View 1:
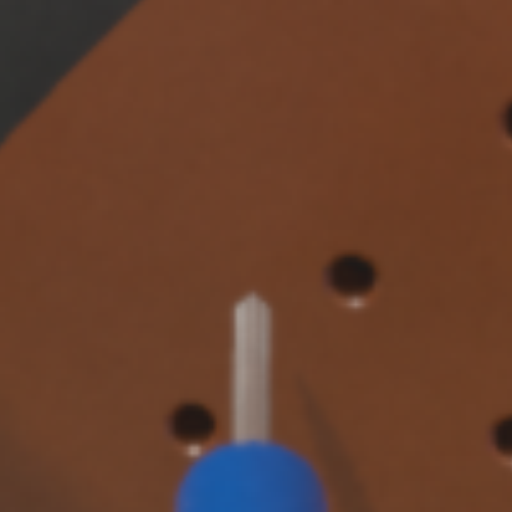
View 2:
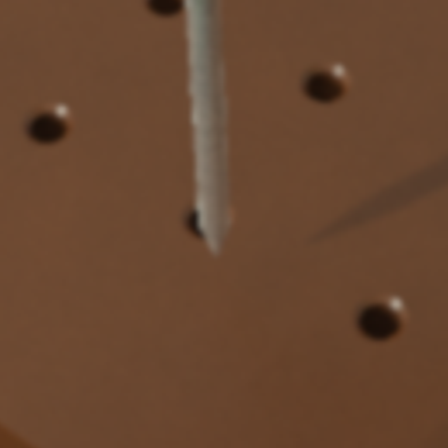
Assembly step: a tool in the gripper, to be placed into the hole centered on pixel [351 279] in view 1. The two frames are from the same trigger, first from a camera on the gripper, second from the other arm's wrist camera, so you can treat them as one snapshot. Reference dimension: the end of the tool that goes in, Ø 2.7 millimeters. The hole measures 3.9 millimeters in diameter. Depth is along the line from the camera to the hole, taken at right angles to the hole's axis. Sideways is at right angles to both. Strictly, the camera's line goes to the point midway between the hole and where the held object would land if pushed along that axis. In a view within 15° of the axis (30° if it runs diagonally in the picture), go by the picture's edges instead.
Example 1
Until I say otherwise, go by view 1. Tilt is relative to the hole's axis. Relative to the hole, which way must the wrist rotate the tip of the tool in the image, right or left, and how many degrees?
Right, 9 degrees
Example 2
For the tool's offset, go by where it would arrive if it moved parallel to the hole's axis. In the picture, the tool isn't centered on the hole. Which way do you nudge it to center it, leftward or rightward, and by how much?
Rightward, 6.9 mm
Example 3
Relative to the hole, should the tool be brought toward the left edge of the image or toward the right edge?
It should be brought toward the right edge.
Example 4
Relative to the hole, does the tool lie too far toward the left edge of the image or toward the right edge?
It lies too far toward the left edge.
